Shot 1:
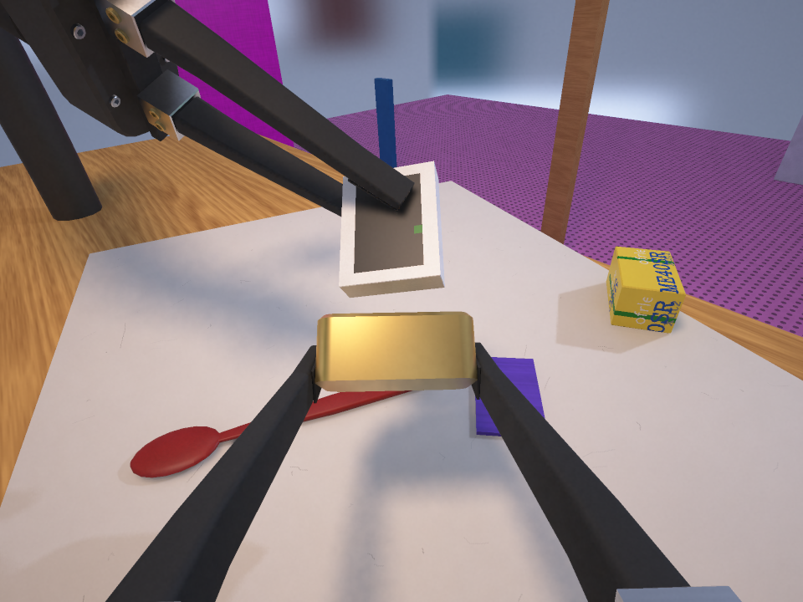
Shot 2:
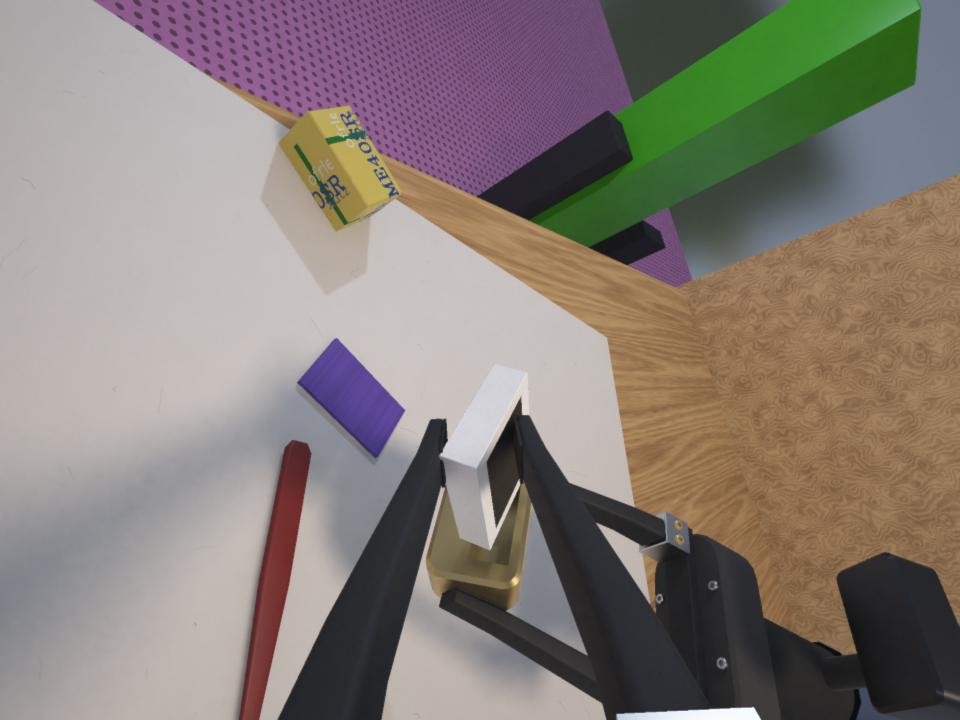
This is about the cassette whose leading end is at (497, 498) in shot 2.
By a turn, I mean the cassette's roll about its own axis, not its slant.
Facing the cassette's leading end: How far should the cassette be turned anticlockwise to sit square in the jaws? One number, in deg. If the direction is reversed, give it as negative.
-27

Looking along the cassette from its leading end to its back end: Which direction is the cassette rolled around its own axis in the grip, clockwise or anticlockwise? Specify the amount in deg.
27° anticlockwise

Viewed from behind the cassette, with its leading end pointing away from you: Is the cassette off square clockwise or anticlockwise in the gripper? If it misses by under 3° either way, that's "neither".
clockwise

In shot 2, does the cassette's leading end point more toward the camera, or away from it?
away
